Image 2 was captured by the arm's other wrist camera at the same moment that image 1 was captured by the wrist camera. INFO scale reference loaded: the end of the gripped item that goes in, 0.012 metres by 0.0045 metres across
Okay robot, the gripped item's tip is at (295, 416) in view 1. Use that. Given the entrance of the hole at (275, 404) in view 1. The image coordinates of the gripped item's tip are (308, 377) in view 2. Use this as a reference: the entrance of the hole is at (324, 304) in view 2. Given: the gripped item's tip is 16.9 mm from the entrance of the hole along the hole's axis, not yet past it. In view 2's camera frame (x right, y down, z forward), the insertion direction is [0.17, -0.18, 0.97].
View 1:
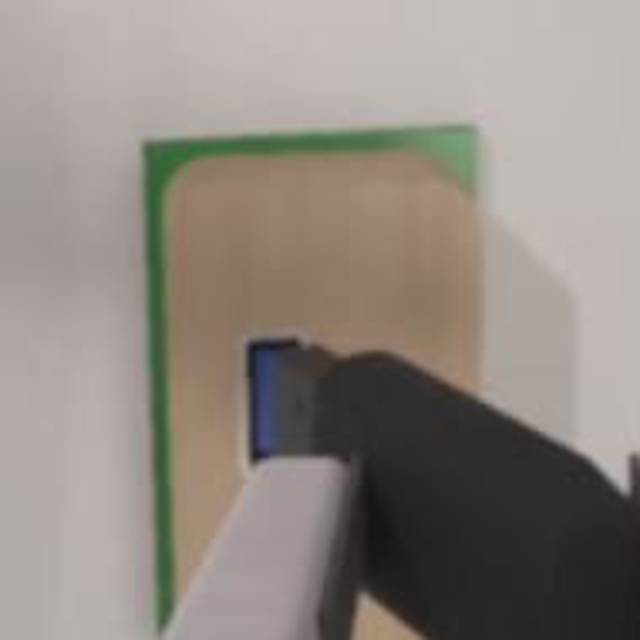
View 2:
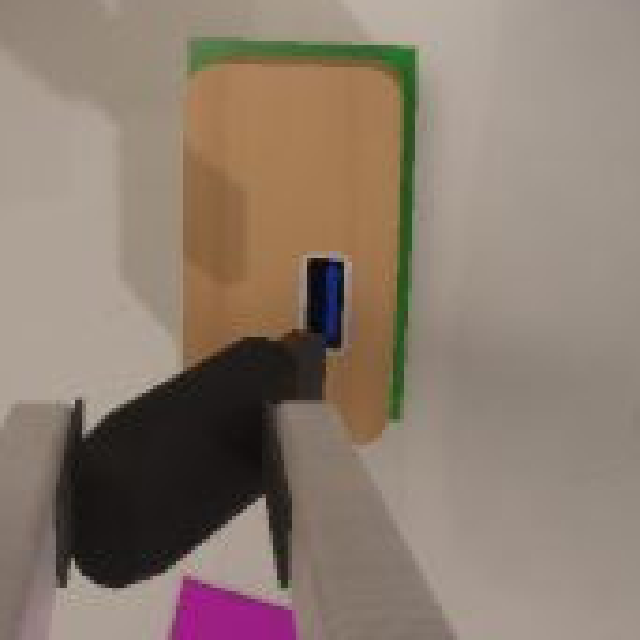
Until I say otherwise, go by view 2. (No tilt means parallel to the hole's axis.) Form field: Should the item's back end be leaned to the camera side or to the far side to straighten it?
The back end should be leaned 5° to the camera side.
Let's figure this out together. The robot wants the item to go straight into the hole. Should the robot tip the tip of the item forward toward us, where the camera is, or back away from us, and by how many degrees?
Back away from us, 5 degrees.
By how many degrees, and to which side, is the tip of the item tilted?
20° to the right
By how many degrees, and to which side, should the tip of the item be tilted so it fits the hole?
20° to the left
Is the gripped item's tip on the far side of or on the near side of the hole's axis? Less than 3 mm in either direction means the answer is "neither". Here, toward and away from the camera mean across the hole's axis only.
far side
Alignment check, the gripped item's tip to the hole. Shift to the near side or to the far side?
near side
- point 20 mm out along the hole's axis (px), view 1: (292, 482)
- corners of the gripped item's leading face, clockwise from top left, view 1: (268, 350), (319, 341), (321, 480), (271, 490)
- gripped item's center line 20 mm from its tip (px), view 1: (410, 491)
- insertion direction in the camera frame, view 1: [-0.21, -0.18, 0.96]
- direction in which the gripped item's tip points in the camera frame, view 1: [-0.53, -0.15, 0.83]
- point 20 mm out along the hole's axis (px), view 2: (312, 350)
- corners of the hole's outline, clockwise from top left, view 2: (307, 257), (345, 259), (341, 349), (304, 347)
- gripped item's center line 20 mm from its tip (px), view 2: (230, 431)
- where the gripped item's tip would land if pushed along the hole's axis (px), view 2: (319, 336)
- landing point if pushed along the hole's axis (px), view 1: (280, 355)
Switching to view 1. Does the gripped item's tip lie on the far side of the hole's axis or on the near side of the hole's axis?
near side
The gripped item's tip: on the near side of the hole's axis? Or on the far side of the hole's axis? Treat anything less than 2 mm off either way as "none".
near side
